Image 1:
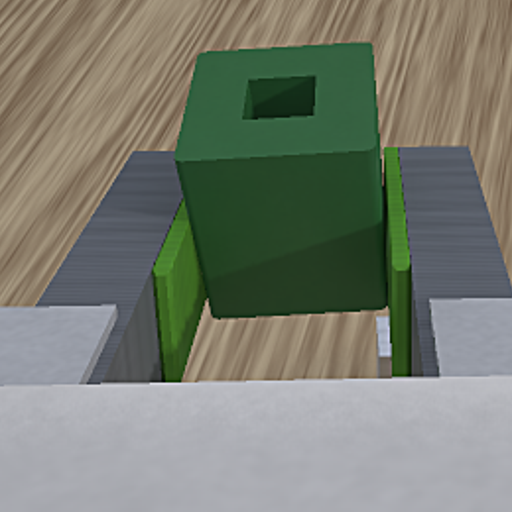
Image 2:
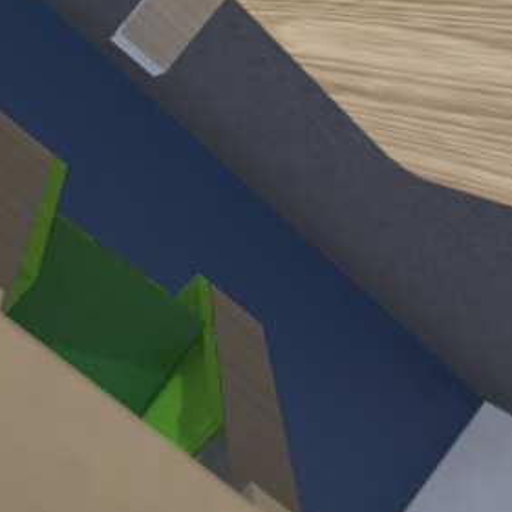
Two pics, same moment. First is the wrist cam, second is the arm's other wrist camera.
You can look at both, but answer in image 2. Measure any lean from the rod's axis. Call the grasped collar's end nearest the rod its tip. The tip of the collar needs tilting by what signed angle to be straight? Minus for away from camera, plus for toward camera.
-2°

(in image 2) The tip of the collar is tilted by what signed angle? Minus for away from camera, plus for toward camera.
+2°

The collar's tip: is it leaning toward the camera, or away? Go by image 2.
toward

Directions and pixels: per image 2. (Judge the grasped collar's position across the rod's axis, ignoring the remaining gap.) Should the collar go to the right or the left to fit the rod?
It should go to the left.

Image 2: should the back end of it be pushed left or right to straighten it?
left

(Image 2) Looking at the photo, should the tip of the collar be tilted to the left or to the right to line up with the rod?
To the right.

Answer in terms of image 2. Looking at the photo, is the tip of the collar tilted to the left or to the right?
To the left.
